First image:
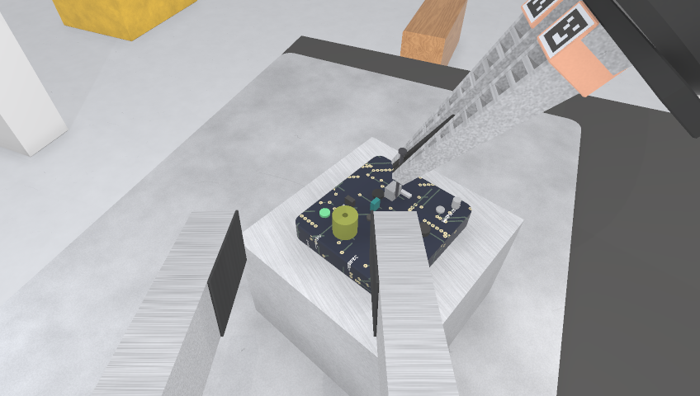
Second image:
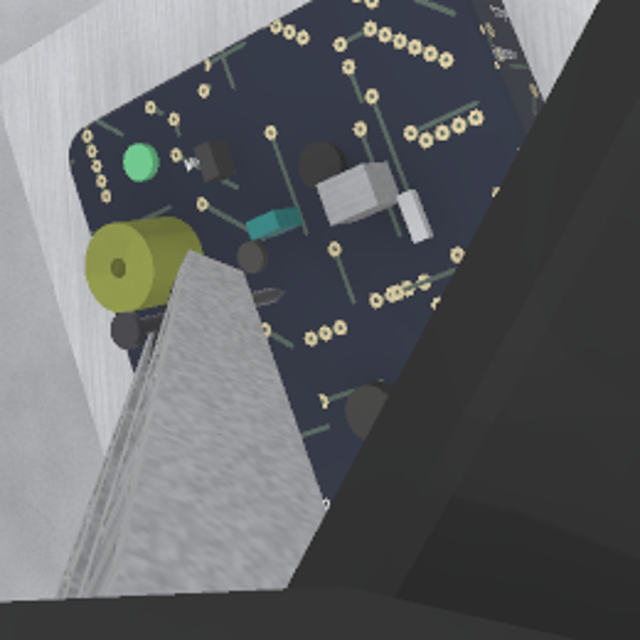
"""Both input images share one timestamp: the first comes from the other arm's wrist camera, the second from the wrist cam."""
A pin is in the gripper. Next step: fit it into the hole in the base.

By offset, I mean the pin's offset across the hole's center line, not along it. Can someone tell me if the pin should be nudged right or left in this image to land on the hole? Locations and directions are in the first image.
It should be nudged left.

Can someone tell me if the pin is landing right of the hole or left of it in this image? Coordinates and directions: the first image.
It's landing right of it.

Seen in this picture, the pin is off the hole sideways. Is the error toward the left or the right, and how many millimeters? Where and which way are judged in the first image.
Toward the right, 24.9 mm

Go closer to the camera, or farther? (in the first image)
Closer.

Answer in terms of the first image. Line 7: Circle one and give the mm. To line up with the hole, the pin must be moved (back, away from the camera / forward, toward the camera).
Forward, toward the camera, 13.8 mm

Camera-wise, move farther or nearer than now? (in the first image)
Nearer
